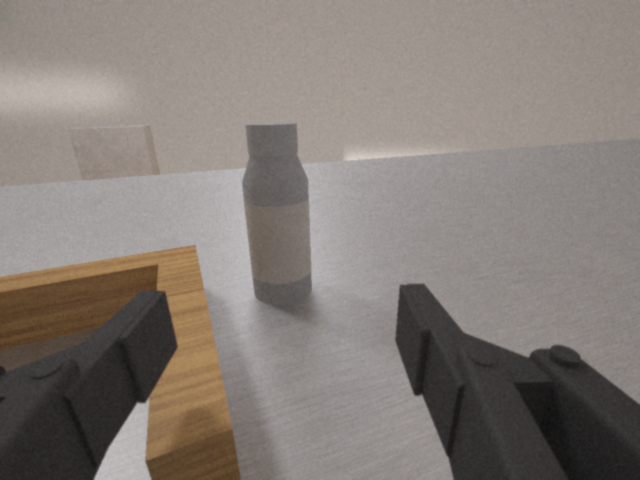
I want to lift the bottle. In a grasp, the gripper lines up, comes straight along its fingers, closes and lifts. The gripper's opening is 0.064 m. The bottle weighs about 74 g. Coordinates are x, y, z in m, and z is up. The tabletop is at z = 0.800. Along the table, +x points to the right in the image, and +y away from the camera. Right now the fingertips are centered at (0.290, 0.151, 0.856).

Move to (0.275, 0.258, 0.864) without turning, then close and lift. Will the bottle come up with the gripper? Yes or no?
Yes
